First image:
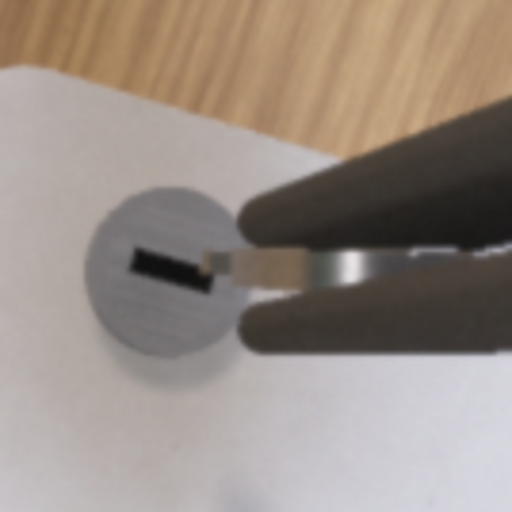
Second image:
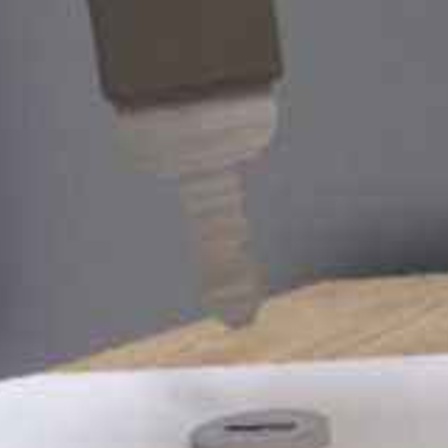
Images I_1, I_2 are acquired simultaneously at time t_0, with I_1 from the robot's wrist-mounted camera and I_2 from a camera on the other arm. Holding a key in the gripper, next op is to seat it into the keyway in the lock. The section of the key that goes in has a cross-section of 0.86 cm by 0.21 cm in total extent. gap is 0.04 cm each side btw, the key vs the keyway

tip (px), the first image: (218, 261)
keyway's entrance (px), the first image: (172, 271)
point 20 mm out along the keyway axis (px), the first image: (236, 251)
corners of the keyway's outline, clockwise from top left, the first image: (134, 246), (216, 270), (210, 295), (127, 272)
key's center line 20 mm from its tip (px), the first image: (313, 267)
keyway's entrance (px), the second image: (259, 427)
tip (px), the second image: (243, 327)
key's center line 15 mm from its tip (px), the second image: (219, 210)
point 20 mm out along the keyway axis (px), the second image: (242, 272)
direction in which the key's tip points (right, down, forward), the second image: [0.21, 0.98, -0.04]
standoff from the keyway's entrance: 13.0 mm
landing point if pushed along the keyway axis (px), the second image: (254, 427)
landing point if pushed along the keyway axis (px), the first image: (178, 273)
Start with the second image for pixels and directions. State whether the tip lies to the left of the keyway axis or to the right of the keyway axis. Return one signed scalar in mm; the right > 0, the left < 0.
-0.6
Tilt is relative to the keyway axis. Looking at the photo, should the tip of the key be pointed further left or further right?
It should be pointed further left.
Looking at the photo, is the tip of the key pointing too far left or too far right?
It's pointing too far right.
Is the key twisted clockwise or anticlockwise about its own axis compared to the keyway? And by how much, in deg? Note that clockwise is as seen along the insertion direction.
anticlockwise, 15°
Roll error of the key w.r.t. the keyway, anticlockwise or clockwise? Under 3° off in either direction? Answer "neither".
anticlockwise
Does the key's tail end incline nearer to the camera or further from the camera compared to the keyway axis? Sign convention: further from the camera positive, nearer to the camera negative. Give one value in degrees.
7
